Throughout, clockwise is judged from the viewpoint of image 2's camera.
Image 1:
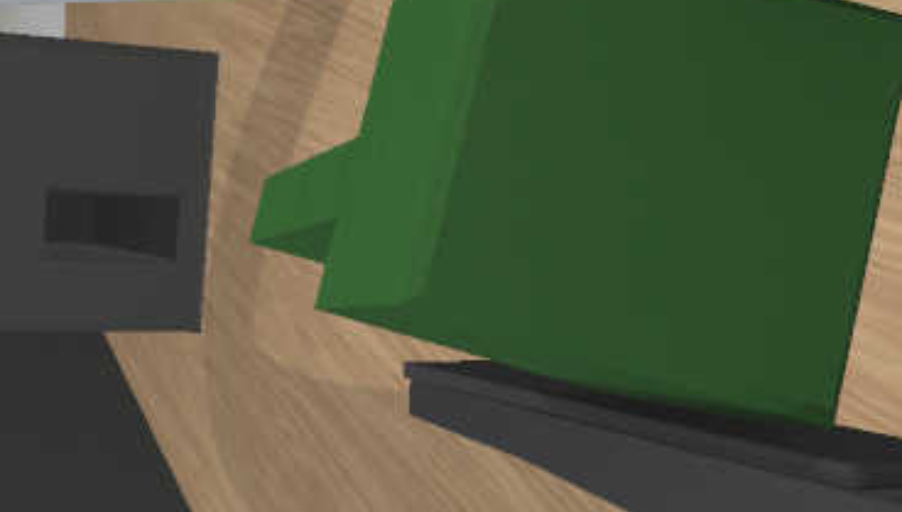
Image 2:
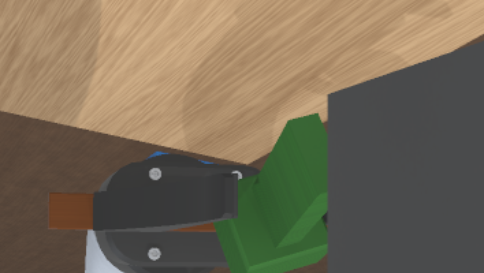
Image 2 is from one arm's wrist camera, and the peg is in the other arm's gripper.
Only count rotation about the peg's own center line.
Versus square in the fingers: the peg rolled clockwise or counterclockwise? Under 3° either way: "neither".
Counterclockwise
